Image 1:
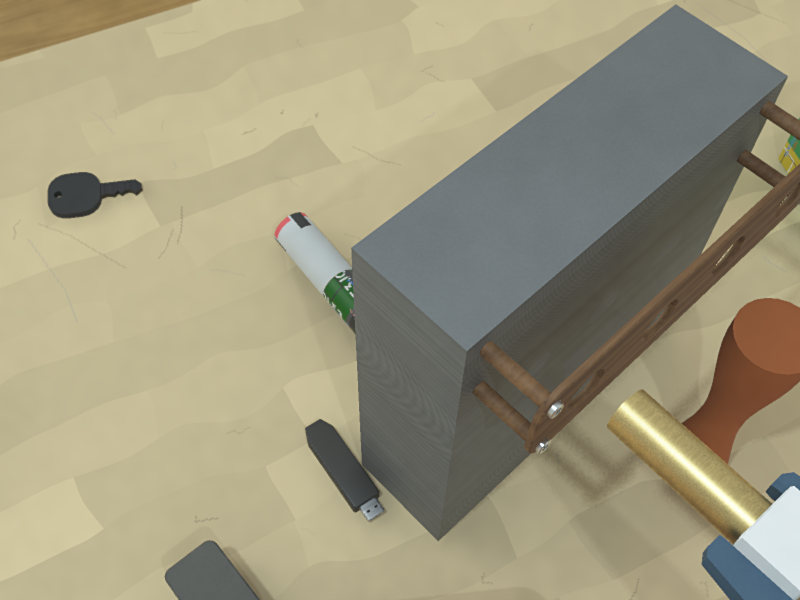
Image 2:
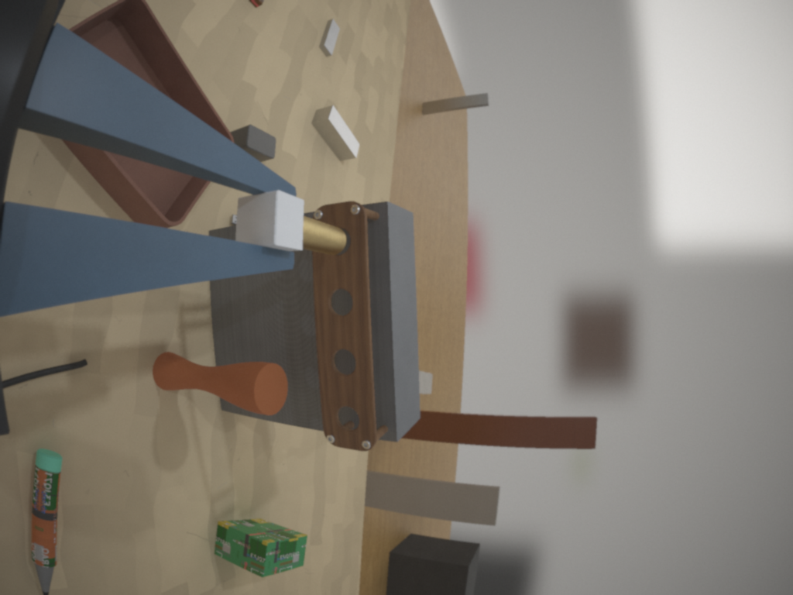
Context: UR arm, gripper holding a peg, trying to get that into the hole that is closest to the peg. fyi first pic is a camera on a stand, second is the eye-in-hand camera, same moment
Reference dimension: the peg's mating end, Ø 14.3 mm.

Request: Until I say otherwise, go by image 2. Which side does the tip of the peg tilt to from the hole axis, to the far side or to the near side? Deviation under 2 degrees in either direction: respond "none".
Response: none
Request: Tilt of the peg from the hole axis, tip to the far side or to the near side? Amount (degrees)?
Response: 1.5 degrees to the far side
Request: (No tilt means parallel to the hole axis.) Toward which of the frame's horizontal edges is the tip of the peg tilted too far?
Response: Toward the bottom edge
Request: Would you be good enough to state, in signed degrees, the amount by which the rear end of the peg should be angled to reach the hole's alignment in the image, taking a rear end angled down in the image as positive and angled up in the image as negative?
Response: +3.5°
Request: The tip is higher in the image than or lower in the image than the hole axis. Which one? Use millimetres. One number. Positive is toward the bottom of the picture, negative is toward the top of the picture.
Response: 0
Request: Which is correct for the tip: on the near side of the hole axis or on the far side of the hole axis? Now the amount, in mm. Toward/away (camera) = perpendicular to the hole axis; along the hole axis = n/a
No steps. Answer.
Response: 5 mm to the near side
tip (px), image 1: (625, 409)
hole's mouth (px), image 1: (585, 390)
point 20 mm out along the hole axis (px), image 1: (641, 438)
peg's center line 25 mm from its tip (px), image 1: (697, 473)
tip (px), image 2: (333, 241)
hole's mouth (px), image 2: (338, 241)
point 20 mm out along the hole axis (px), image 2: (317, 238)
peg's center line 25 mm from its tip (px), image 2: (307, 233)
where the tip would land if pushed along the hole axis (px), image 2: (345, 242)
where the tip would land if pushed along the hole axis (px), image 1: (591, 380)
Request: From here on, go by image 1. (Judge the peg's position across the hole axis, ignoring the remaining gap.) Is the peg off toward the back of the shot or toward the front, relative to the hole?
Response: Toward the front
